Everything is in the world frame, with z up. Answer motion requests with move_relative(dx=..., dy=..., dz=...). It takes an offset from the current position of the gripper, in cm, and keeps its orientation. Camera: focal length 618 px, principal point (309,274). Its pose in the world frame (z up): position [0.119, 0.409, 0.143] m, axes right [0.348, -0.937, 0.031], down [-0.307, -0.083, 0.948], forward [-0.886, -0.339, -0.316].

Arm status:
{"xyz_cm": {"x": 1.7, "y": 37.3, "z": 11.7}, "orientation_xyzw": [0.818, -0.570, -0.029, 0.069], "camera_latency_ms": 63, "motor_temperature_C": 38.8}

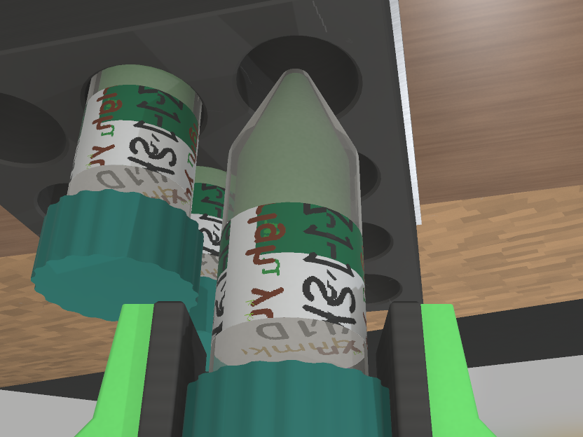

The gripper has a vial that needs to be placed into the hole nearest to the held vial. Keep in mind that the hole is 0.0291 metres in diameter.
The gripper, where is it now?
{"x": 1.7, "y": 37.3, "z": 11.7}
